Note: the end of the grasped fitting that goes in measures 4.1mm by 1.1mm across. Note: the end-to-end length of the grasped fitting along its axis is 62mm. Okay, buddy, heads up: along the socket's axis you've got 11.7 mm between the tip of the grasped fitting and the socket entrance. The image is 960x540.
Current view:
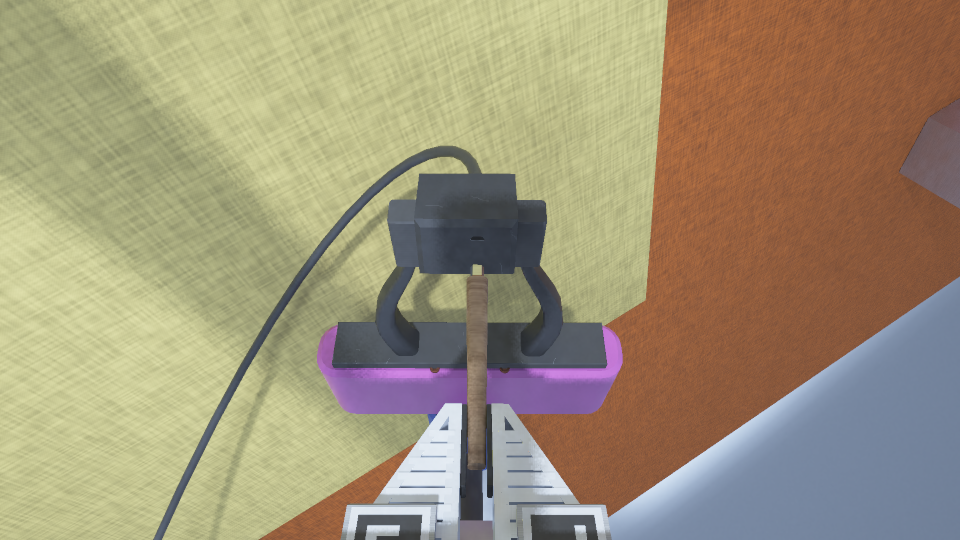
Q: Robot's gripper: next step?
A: It's lined up and straight, so push it straight in.
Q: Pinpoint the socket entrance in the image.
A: (477, 238)
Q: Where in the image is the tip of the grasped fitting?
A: (477, 265)
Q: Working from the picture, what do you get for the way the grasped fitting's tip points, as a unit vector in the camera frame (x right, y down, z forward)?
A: [0.00, -0.73, 0.69]
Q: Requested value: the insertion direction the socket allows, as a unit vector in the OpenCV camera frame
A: [0.00, -0.73, 0.69]
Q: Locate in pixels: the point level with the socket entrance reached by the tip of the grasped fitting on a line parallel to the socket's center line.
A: (477, 238)
